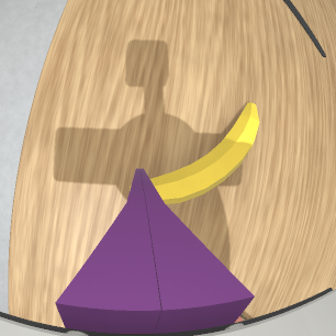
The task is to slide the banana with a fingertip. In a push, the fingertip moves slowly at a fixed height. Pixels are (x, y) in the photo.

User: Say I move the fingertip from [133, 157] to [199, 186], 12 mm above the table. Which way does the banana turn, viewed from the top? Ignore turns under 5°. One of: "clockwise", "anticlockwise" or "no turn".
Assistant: anticlockwise

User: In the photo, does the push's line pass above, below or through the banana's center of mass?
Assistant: Below it

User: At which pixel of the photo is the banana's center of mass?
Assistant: [211, 162]

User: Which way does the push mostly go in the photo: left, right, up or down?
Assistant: right
